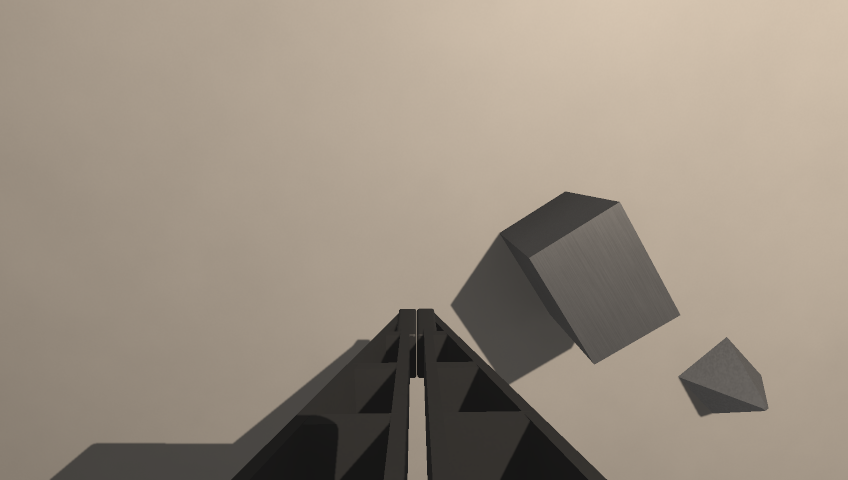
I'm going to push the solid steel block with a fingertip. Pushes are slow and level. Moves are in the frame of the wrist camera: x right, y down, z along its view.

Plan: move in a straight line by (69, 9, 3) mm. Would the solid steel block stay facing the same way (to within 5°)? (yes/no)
no

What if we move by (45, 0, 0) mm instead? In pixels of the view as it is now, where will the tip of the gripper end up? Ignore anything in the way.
(537, 327)
